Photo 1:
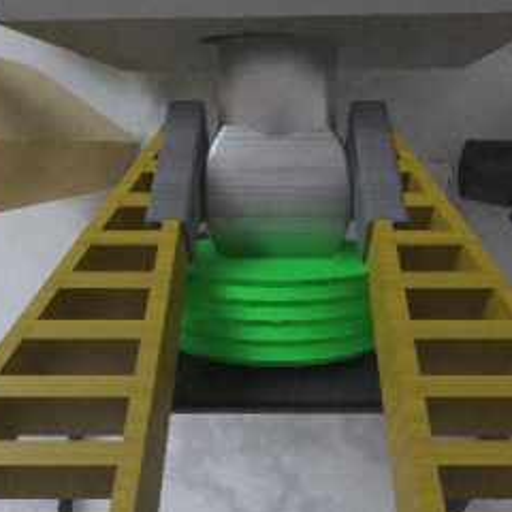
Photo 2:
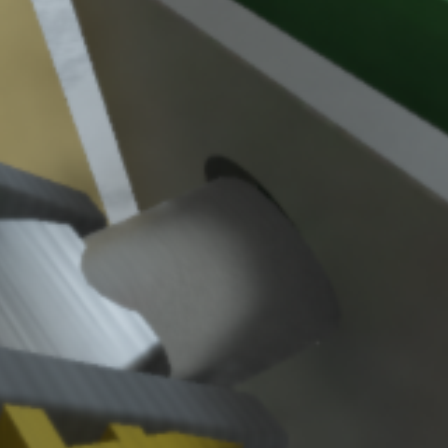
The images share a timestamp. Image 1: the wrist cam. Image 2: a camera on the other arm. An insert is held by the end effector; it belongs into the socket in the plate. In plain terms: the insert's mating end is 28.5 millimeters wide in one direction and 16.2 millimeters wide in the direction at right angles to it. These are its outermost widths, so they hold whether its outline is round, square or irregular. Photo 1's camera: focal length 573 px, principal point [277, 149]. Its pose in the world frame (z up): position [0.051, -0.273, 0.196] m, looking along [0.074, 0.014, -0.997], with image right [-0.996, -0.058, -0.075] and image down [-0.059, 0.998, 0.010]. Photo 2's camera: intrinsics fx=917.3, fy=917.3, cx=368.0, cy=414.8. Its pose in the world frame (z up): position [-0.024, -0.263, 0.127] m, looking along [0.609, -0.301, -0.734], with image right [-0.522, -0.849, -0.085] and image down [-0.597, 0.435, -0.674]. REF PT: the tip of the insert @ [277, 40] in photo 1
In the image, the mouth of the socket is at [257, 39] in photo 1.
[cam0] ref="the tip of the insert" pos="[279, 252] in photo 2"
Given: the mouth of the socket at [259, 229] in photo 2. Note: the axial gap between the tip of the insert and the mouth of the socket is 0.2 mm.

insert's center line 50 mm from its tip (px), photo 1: [277, 249]
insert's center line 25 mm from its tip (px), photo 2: [91, 342]
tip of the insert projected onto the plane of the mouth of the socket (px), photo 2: [280, 251]
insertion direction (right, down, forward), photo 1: [0.00, -1.00, -0.01]
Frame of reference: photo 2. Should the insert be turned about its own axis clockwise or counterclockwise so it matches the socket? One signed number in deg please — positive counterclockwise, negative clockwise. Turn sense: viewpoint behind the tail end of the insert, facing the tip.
4
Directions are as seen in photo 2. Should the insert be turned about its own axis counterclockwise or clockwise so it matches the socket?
counterclockwise
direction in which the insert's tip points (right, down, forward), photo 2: [0.82, -0.47, 0.34]
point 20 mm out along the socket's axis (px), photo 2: [114, 297]
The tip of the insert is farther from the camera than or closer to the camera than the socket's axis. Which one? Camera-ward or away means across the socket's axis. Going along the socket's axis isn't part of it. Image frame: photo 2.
closer
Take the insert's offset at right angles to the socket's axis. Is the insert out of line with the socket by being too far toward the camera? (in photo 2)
Yes
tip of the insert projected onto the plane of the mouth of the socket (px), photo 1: [277, 40]
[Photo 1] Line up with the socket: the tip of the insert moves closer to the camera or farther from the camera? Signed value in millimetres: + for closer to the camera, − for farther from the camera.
0.3
